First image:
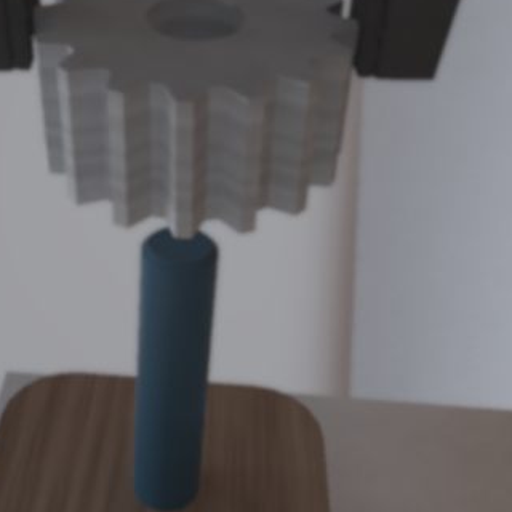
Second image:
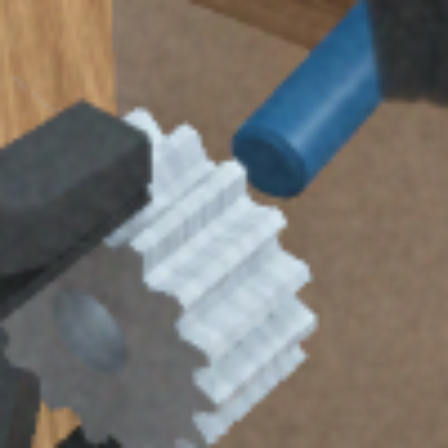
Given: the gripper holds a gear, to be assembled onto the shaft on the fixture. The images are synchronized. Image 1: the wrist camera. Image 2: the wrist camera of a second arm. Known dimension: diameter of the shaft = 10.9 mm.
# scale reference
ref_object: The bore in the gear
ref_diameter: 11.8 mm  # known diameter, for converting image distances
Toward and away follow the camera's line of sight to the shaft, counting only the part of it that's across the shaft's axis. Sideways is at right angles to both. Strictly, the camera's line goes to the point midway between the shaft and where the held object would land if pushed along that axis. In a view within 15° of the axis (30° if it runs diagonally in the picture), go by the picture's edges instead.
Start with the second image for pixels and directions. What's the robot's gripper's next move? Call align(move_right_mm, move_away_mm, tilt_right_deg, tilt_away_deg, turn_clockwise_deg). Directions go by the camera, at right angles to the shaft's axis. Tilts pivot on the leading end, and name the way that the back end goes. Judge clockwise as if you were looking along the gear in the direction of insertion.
align(0.0, -1.0, 7, -1, 0)
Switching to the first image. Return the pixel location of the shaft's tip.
(180, 243)
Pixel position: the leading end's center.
(193, 142)
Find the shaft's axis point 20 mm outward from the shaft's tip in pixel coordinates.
(188, 112)
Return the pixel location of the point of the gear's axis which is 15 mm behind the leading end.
(195, 38)
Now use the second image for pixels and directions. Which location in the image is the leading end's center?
(188, 249)
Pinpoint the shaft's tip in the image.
(264, 167)
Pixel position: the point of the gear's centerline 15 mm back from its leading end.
(105, 318)
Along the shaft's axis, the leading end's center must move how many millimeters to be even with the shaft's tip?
16 mm
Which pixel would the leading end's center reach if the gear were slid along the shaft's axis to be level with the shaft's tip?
(261, 171)
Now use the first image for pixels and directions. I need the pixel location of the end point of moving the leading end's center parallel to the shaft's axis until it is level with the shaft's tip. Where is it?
(186, 245)
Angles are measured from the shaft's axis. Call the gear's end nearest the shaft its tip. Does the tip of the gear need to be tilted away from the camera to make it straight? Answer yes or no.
no
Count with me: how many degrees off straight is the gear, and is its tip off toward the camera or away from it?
6 degrees, away from the camera.
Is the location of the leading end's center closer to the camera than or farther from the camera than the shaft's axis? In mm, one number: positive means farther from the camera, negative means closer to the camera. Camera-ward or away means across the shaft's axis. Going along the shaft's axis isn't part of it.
0
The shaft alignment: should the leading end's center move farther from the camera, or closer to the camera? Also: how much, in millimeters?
0 mm
